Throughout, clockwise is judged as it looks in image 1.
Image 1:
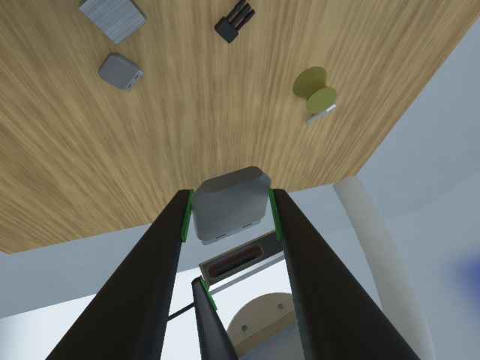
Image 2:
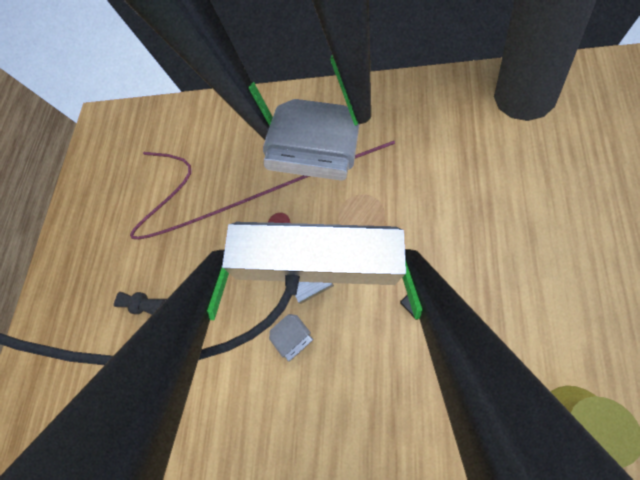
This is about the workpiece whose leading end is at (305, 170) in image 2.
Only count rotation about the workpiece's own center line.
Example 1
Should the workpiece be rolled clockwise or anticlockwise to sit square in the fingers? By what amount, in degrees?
clockwise, 26 degrees
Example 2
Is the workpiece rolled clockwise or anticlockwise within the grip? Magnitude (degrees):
anticlockwise, 26 degrees
